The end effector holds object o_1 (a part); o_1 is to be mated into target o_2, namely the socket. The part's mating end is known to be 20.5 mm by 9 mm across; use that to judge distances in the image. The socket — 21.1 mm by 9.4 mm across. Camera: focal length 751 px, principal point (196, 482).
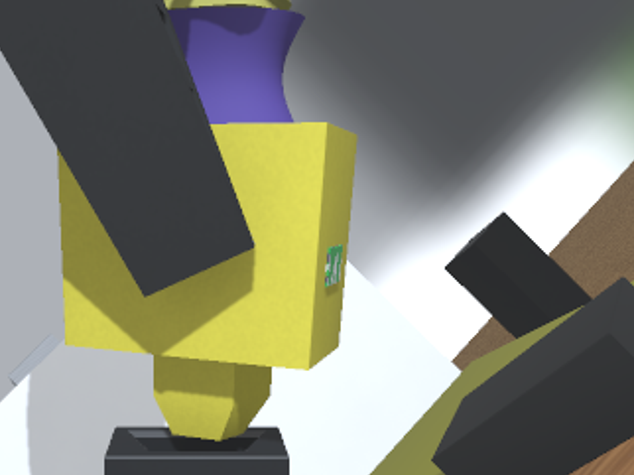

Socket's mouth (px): (196, 440)
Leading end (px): (202, 432)
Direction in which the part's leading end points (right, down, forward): [-0.02, 0.93, 0.36]
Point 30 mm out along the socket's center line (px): (196, 250)
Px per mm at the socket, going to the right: 6.1
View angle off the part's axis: 73 degrees
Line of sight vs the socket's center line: 72 degrees

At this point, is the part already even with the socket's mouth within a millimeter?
Yes
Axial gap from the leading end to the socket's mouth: 0.5 mm
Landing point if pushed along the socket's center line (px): (202, 435)
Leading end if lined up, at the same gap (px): (196, 437)

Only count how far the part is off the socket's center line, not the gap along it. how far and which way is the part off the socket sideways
0.9 mm right

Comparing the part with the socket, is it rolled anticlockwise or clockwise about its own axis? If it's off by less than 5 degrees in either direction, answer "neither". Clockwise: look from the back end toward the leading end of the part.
Clockwise

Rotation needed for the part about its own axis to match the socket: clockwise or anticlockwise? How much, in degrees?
Anticlockwise, 22 degrees

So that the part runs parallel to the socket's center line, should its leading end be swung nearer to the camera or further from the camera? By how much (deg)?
0 degrees

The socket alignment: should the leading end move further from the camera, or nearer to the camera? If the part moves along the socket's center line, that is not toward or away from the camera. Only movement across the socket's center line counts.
Nearer
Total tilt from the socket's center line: 1 degree
